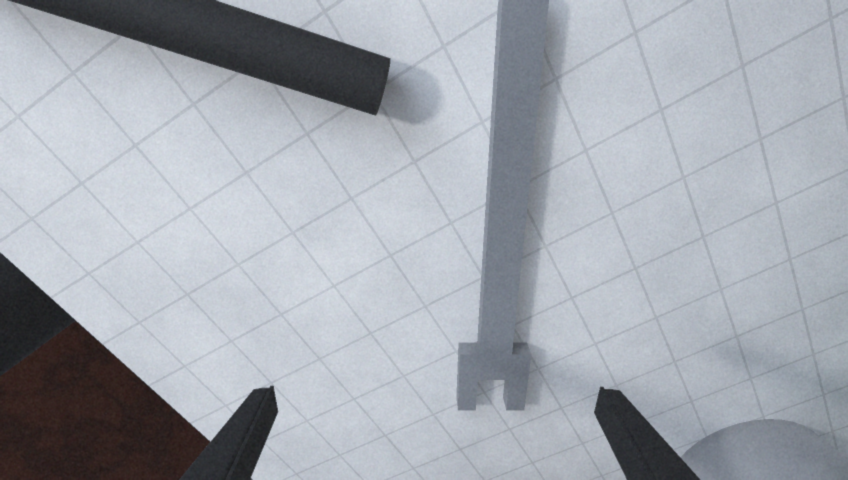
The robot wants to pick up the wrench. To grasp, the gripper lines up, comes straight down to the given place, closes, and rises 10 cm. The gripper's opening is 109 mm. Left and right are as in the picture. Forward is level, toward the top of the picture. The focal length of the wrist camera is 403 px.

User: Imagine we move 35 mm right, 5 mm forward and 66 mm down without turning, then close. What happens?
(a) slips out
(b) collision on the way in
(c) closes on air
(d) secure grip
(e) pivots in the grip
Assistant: c

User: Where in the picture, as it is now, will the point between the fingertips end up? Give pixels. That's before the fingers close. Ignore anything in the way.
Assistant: [504, 287]

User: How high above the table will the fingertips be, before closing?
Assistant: 19 mm

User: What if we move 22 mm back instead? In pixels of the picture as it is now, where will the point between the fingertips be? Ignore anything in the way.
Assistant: [436, 445]

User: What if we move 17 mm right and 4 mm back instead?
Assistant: [486, 406]

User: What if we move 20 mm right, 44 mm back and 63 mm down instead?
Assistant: [469, 371]
